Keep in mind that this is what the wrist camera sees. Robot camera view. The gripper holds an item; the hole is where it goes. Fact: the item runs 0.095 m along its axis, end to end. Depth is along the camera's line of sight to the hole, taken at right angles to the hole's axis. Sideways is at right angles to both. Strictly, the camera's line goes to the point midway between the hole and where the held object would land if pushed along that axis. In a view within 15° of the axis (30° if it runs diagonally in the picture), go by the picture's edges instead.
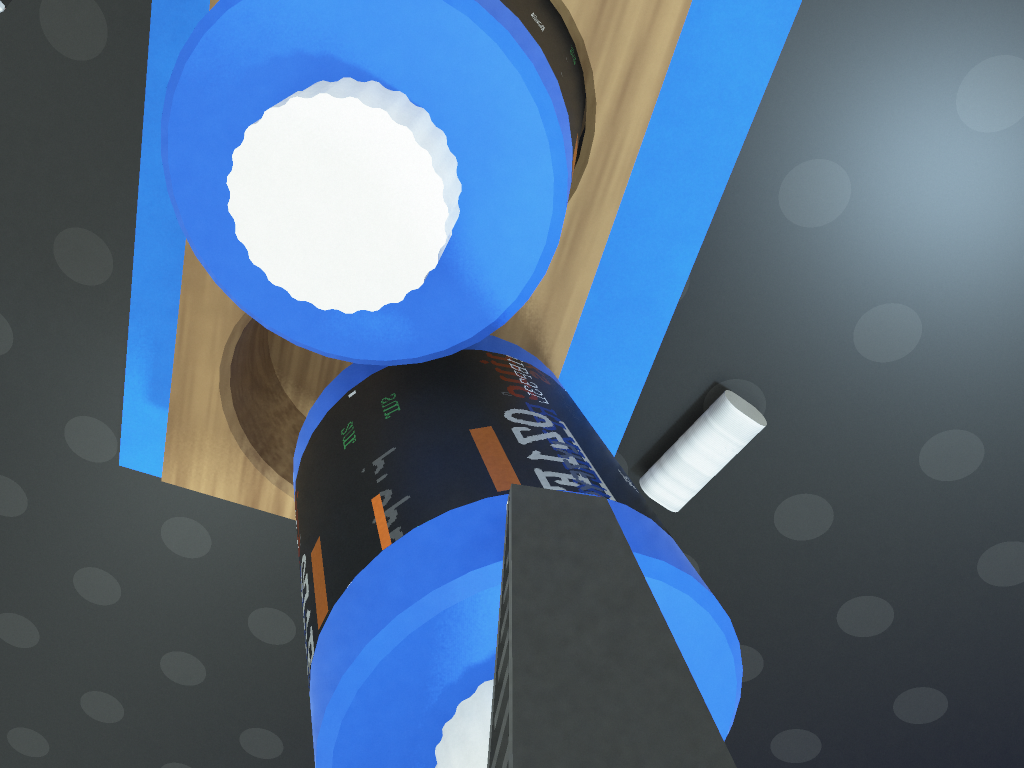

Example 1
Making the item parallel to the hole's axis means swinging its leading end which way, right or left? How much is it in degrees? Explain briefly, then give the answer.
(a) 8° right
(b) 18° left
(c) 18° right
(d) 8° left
Leading end at (440, 460)
50 mm back along its center line: (491, 599)
If it were straight, that would be at (389, 616)
The difference has a component of 86.2 px right
At about 5.61 px/mm, that's 86.2 / 5.61 = 15.4 mm
Its rear end leans asin(15.4 / 50) = 18° that way, so its leading end points left
Final answer: c

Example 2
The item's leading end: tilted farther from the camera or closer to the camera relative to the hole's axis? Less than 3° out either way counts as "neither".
Farther
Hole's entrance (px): (357, 407)
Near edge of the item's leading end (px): (484, 340)
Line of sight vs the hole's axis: 34°
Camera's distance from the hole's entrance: 22.6 cm

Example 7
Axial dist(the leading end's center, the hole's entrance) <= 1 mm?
No
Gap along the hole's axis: 20.4 mm
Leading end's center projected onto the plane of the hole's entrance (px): (454, 415)
